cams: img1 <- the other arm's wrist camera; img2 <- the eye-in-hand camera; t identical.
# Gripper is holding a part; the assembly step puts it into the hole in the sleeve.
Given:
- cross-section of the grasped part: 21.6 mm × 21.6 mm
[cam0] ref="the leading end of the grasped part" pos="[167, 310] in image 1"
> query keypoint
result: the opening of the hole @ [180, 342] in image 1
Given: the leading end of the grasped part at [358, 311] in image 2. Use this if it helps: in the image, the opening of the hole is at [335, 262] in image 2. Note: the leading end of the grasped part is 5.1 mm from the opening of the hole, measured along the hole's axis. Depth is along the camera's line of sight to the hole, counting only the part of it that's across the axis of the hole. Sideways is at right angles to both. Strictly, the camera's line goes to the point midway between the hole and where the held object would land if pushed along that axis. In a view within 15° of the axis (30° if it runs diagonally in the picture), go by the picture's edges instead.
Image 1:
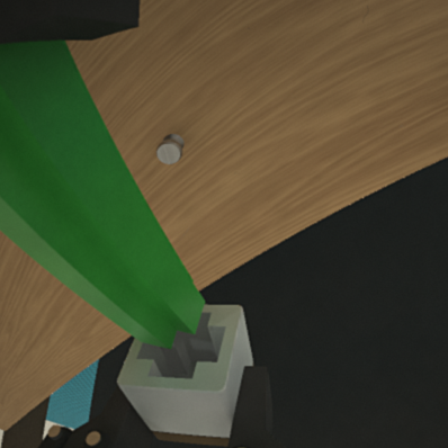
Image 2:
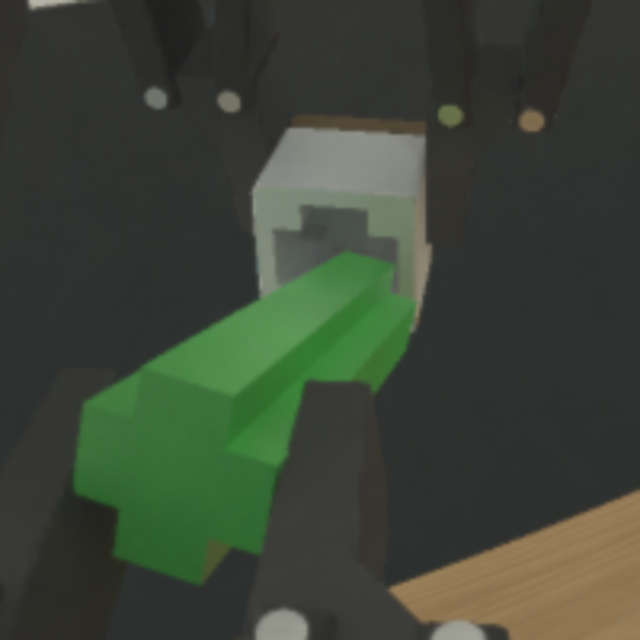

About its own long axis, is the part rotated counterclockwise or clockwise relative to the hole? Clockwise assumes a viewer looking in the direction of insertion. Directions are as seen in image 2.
Clockwise
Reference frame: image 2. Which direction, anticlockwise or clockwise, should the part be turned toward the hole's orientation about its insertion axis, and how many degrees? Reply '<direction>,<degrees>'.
anticlockwise,10
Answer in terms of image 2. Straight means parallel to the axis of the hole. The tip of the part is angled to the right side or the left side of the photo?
It is angled to the right side.
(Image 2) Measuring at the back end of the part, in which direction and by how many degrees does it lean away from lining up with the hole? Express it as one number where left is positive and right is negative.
+9°
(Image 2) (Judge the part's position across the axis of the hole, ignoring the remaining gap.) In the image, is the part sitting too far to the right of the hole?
Yes
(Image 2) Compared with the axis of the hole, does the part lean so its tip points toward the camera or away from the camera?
Away
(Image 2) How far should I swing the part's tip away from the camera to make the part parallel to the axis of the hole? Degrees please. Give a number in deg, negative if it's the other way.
-23
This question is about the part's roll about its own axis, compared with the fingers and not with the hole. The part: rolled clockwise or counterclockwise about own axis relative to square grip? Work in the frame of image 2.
Clockwise
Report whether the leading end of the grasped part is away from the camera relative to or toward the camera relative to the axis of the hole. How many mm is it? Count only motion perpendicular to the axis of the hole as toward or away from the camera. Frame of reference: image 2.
5.8 mm away
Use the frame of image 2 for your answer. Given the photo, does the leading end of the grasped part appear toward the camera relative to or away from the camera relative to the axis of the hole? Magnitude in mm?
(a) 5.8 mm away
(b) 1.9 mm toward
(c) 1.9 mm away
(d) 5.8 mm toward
a
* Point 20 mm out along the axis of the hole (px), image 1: [160, 288]
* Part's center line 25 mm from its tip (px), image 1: [131, 271]
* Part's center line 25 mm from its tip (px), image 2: [329, 336]
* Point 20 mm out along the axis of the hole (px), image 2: [314, 321]
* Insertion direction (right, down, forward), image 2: [0.02, -0.53, 0.85]
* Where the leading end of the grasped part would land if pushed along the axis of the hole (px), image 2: [362, 296]
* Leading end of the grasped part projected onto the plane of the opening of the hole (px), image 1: [171, 322]
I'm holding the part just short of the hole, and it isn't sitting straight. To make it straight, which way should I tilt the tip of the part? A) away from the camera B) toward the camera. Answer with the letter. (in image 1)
B
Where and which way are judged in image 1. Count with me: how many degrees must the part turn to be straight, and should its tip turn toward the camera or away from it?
22 degrees, toward the camera.
